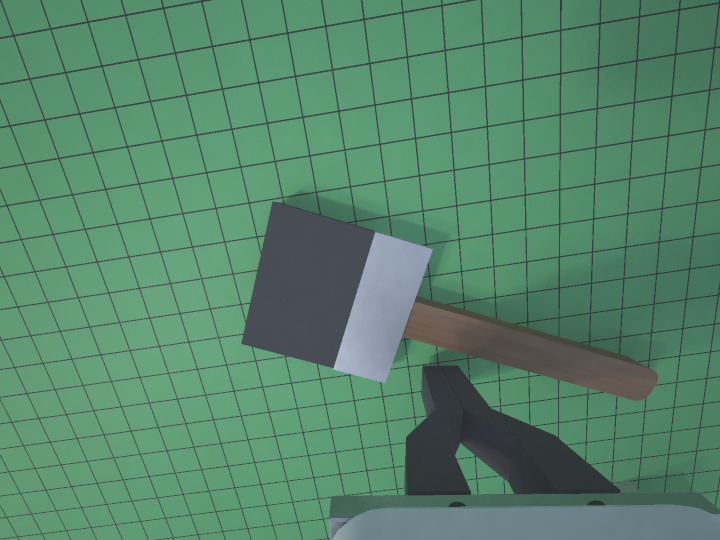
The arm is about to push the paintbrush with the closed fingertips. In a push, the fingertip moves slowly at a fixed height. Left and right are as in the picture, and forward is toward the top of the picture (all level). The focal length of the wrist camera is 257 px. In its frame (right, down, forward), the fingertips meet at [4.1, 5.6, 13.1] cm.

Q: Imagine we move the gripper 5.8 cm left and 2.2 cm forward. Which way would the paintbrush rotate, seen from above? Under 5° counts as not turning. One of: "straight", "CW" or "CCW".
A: CW

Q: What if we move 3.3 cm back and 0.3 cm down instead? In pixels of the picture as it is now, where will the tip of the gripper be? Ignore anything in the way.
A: [433, 429]

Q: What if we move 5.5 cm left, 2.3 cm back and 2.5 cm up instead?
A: [328, 463]
